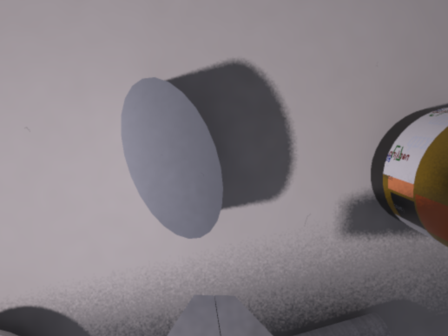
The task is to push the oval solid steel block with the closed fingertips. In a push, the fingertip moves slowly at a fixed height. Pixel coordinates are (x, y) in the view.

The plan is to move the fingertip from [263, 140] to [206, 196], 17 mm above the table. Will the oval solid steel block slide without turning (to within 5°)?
No.
